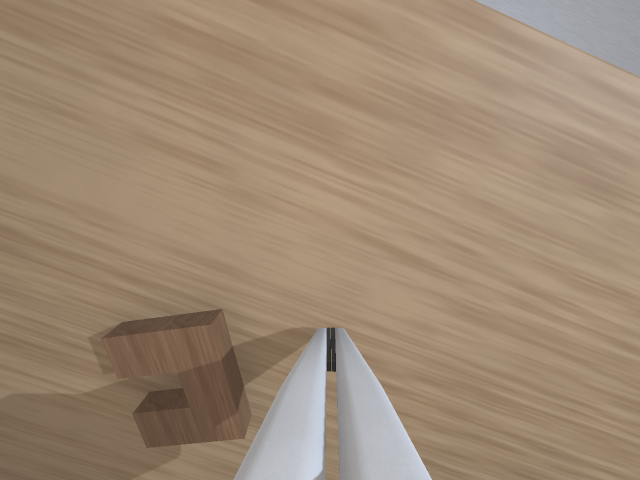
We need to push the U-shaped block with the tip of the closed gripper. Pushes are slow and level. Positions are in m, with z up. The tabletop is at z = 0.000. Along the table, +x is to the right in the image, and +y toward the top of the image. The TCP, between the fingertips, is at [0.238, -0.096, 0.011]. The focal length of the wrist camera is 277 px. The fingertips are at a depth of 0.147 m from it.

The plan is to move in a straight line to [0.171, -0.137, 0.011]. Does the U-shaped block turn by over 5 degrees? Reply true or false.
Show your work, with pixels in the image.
The push goes from [330, 332] to [213, 392].
In the image, it goes mostly left.
The center of mass is at [188, 379]. Projected to the push's height, it's at [185, 383].
The push's line passes below the center of mass.
Pushing left, below the center of mass, turns it clockwise.
Answer: true
